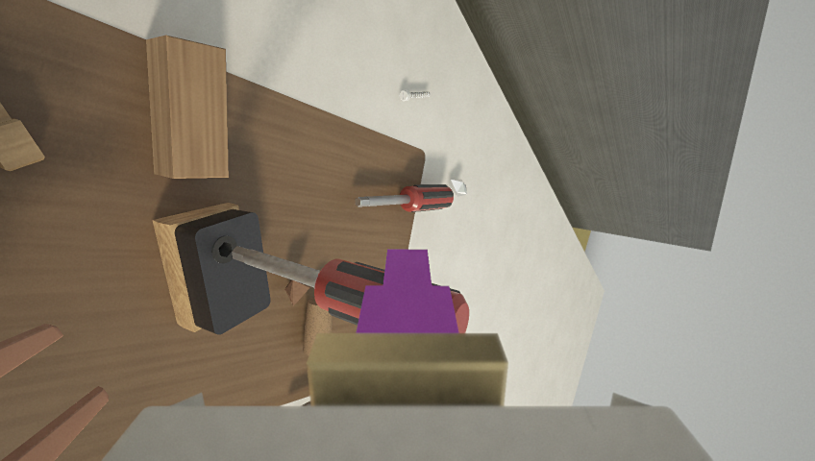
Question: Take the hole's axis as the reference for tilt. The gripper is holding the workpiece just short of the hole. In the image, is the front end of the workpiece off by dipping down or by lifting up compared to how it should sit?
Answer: up
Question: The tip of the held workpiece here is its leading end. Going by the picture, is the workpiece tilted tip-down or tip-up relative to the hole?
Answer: tip-up
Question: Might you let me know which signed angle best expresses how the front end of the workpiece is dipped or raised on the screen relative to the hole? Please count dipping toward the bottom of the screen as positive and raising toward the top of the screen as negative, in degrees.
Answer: -3°
